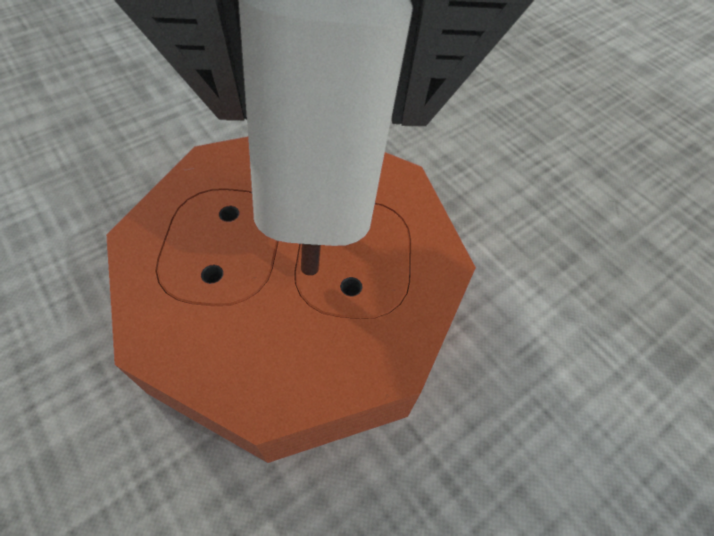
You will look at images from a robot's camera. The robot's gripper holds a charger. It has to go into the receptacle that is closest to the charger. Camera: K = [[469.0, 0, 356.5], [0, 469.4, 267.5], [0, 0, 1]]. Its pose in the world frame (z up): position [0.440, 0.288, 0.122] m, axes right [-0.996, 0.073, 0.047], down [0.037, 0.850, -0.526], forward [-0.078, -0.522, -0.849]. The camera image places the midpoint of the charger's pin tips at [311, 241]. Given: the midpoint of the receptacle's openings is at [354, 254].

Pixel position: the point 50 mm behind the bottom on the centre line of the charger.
[323, 42]

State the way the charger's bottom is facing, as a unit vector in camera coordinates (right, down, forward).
[-0.12, 0.64, 0.76]

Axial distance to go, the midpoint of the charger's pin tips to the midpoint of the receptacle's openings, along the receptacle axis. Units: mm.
2.9 mm

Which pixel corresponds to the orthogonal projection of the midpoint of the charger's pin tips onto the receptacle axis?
[354, 248]

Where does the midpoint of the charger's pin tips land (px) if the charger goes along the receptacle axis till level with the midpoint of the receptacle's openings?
[311, 247]

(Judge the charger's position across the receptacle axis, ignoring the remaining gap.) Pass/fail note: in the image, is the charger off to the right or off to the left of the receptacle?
Off to the left

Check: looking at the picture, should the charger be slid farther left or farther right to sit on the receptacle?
Farther right

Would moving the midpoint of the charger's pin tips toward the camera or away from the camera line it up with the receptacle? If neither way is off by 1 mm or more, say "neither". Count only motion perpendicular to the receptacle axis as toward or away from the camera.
toward

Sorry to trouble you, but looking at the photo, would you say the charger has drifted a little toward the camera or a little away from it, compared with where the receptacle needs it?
away

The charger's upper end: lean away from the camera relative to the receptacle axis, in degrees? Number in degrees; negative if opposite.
8.3

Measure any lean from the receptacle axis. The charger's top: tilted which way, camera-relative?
Away from the camera.

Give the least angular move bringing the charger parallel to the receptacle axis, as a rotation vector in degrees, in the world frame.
[-8, 5, 0]

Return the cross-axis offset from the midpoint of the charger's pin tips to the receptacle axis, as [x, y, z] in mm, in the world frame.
[-10.9, 2.7, 0.0]

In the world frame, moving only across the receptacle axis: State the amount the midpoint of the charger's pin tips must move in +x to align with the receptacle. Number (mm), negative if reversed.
-10.9

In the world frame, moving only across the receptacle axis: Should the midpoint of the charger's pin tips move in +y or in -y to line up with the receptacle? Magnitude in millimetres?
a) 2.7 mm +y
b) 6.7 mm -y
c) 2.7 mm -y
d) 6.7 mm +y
a

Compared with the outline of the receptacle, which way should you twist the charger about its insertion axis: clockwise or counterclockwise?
Twist it clockwise.

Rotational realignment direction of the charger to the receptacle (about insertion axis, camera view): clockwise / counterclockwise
clockwise

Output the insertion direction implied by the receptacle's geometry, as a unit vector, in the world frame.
[0.00, 0.00, -1.00]

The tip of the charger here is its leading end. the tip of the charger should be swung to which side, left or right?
right

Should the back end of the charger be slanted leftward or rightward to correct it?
It should be slanted leftward.

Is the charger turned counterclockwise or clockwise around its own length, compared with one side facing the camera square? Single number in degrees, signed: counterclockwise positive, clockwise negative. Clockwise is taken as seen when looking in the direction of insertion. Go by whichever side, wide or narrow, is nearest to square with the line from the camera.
0.1
